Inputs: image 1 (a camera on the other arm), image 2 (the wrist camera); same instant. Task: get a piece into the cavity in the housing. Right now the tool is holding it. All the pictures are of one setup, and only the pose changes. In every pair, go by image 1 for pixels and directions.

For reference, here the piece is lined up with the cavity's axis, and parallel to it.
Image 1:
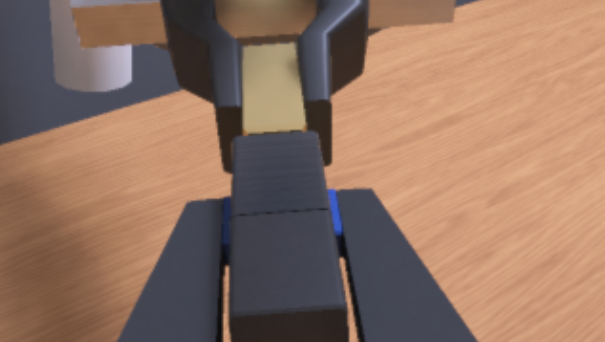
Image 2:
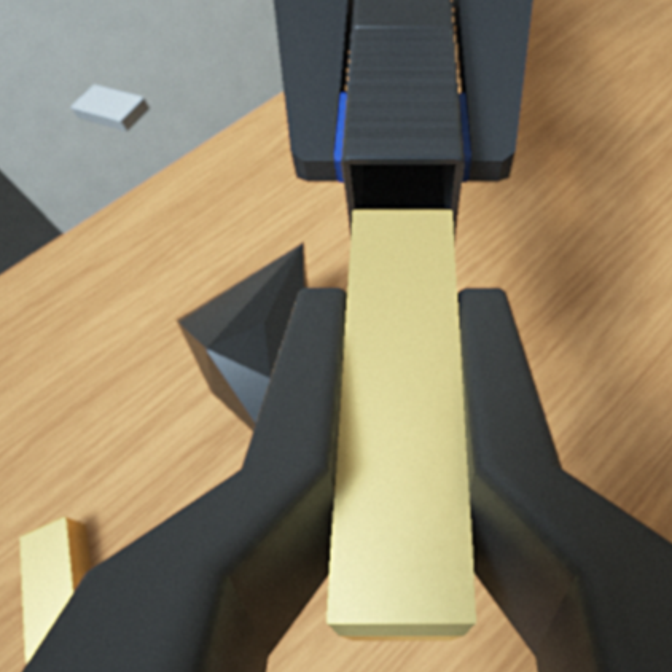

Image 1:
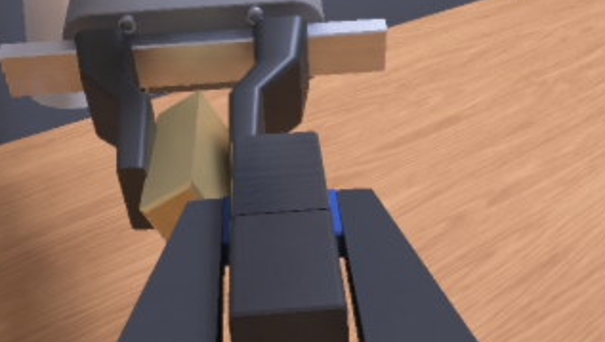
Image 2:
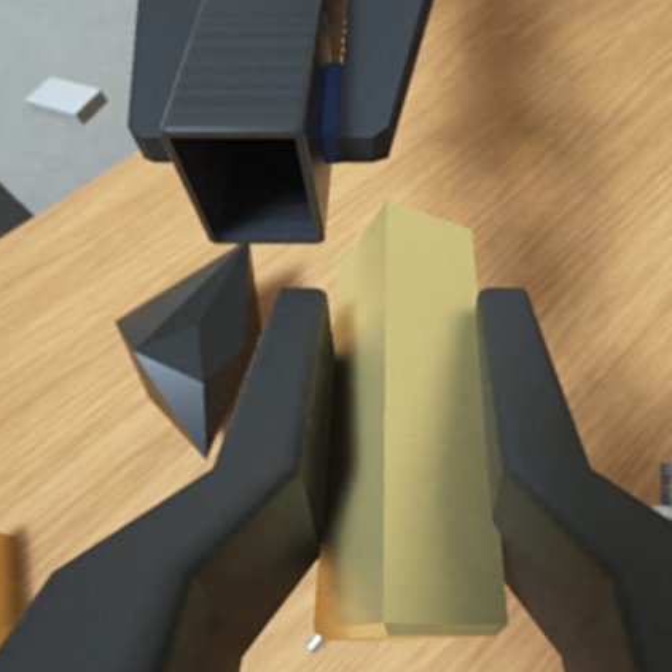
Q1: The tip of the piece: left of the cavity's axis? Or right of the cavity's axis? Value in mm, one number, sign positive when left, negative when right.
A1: 18.8
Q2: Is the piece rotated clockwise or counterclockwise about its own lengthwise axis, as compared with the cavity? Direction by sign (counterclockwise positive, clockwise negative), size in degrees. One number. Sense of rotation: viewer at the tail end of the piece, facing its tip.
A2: -28
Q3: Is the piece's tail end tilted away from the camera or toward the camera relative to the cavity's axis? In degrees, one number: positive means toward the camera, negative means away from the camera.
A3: 0
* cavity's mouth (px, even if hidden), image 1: (278, 180)
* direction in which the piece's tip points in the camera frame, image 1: [0.06, 0.53, -0.85]
